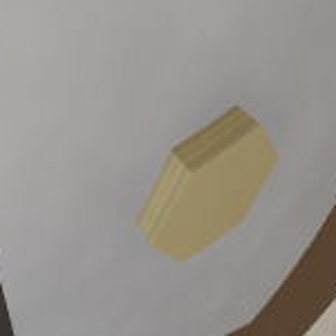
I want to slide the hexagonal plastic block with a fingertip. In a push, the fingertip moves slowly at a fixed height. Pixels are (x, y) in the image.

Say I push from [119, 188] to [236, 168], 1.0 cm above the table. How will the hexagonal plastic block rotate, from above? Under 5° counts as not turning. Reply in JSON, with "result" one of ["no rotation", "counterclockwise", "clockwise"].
{"result": "clockwise"}

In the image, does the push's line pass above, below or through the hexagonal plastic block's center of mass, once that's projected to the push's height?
Above it

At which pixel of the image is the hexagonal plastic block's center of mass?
[211, 189]

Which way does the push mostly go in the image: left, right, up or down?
right
